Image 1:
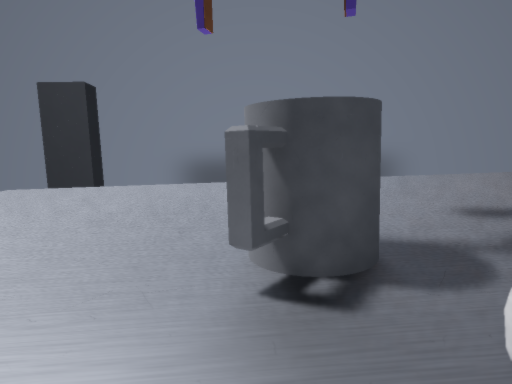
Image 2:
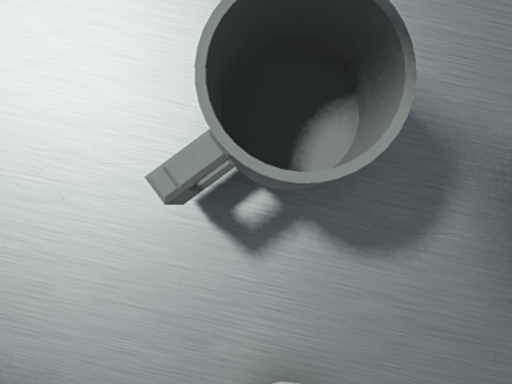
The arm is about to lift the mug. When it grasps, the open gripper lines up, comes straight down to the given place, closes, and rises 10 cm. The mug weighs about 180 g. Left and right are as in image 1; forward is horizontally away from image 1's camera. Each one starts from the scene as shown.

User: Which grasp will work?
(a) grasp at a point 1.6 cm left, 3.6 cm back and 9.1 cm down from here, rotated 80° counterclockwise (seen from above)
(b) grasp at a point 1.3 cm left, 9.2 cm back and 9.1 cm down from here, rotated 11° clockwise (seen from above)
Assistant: (b)
